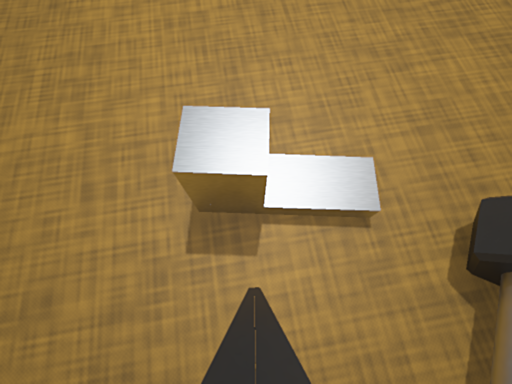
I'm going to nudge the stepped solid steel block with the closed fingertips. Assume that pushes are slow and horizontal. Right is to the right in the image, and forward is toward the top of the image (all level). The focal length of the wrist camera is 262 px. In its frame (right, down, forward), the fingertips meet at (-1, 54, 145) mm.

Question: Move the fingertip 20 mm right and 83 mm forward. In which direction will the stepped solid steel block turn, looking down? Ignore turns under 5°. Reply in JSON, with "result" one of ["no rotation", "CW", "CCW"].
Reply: {"result": "CCW"}

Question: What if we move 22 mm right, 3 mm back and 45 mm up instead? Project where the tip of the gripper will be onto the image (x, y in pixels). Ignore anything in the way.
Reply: (310, 297)

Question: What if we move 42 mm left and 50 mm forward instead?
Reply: (187, 203)

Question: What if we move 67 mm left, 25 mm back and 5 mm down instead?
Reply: (129, 340)

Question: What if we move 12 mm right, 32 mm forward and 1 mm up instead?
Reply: (275, 232)
